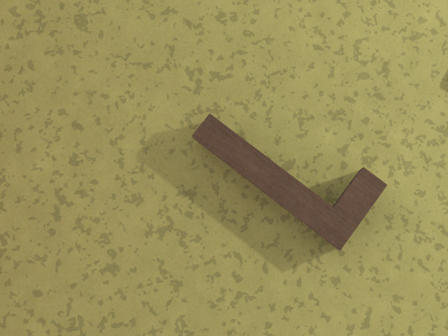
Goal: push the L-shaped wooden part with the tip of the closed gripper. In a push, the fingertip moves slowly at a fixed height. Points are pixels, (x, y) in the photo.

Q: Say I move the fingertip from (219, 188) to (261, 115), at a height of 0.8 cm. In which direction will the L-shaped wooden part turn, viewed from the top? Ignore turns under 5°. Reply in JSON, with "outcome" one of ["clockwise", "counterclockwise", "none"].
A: {"outcome": "clockwise"}

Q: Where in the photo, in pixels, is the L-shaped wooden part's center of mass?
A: (291, 184)

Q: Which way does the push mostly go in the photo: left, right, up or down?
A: up
